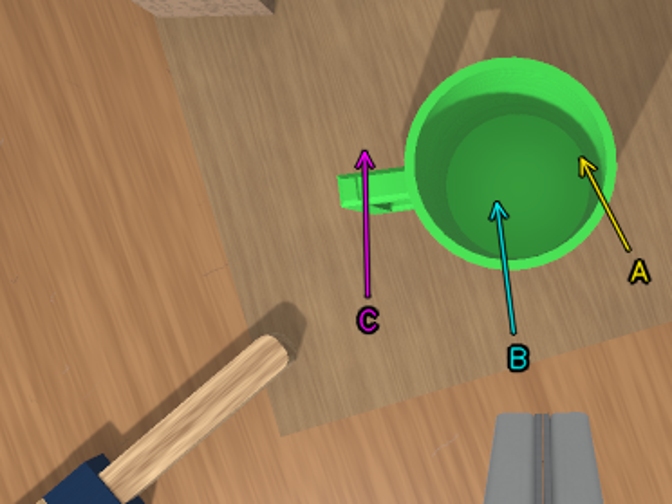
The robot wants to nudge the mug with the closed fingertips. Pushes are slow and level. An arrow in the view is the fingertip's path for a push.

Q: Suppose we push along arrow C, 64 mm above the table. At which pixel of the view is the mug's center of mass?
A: [500, 180]

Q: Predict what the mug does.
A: It slides, and turns clockwise by about 25° (seen from above).
